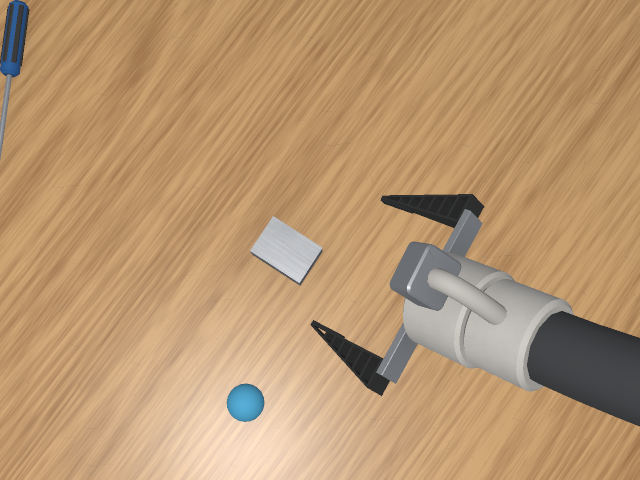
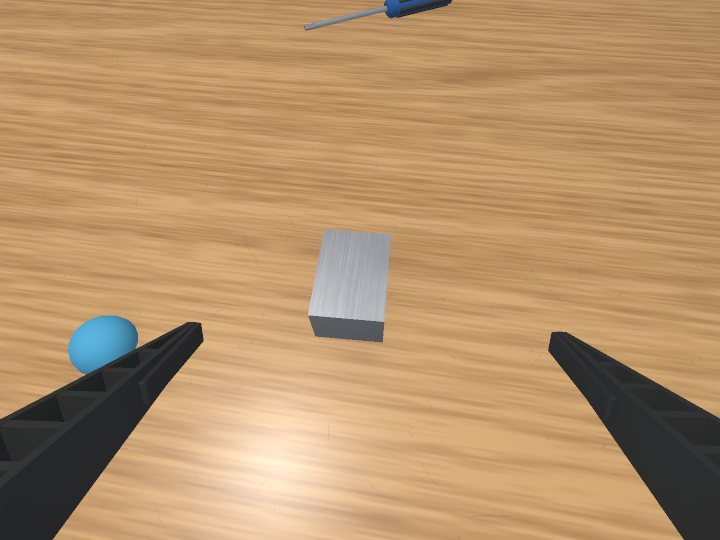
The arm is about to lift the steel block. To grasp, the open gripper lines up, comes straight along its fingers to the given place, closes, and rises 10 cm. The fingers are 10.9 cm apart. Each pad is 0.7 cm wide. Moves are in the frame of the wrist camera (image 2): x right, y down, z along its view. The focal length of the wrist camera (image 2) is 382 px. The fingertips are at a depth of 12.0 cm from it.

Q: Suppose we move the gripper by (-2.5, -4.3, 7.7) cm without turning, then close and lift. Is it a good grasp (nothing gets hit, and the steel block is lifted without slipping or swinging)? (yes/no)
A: no
